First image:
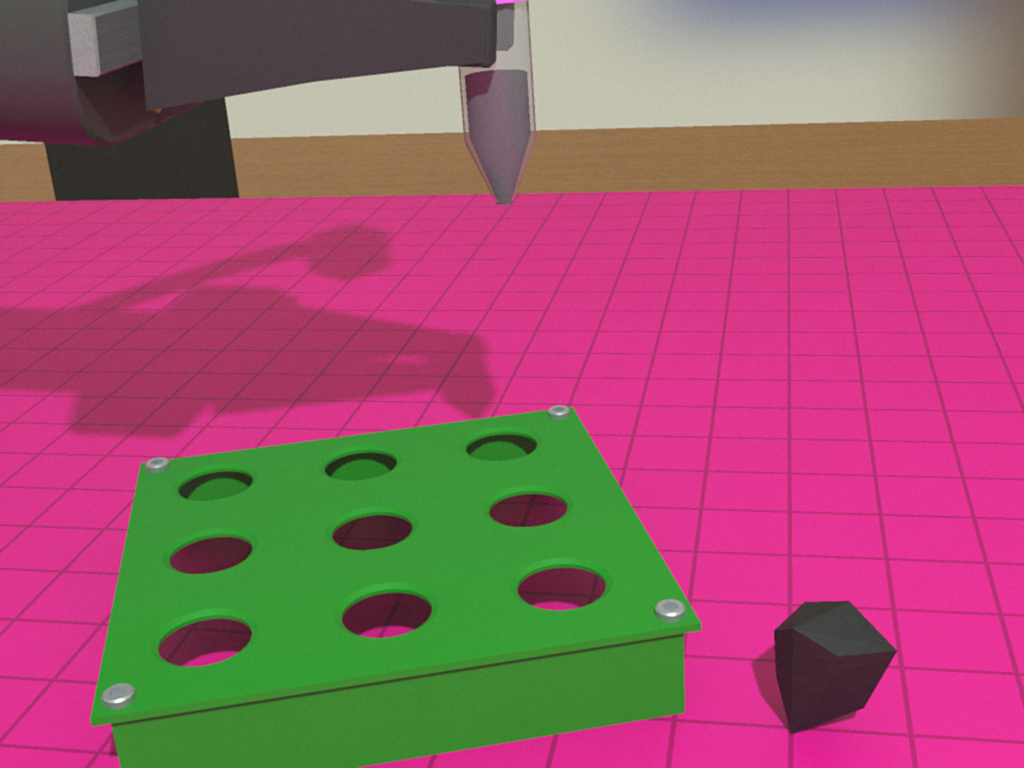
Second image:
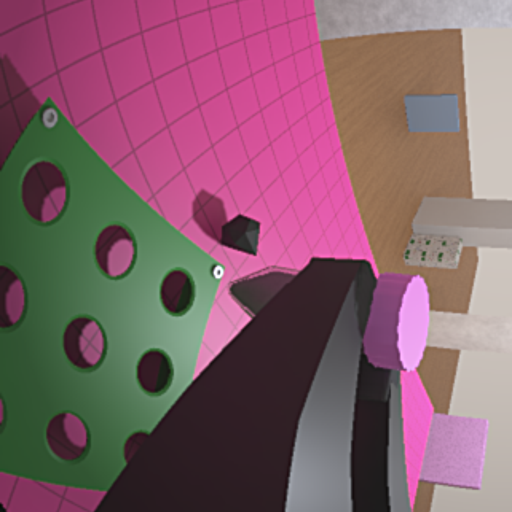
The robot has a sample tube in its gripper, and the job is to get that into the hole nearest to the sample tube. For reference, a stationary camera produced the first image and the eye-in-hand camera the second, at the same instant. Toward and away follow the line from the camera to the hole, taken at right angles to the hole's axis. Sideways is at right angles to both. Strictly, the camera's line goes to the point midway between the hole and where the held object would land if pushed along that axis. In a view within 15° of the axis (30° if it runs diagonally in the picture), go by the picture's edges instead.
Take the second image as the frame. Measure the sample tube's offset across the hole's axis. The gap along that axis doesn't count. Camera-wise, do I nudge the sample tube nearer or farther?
farther
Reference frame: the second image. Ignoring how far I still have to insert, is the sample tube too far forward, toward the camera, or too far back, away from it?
It's too far forward.
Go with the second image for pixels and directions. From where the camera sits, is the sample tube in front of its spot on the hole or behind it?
in front
